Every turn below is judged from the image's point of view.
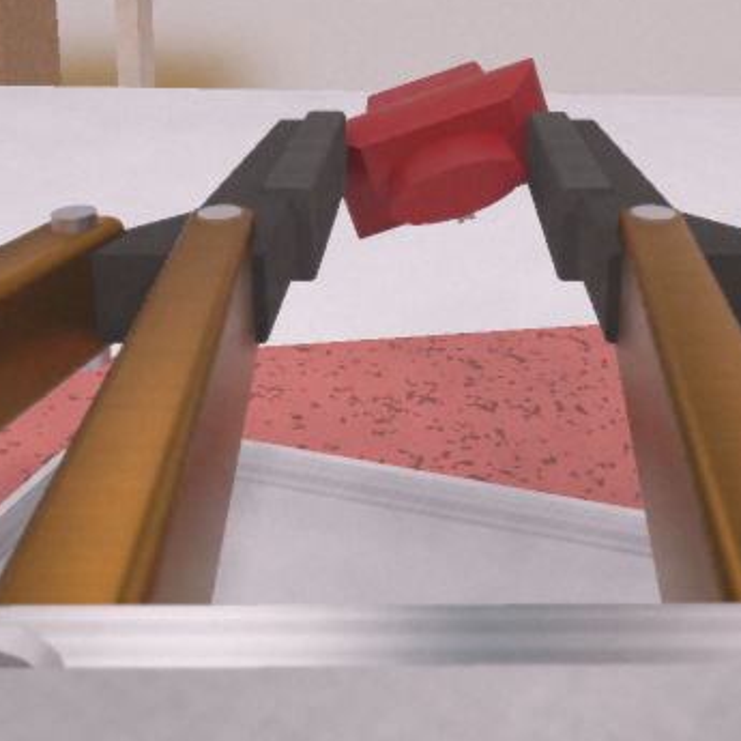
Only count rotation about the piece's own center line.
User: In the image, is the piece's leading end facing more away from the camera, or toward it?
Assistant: Away
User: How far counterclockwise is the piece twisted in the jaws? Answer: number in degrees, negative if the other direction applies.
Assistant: +18
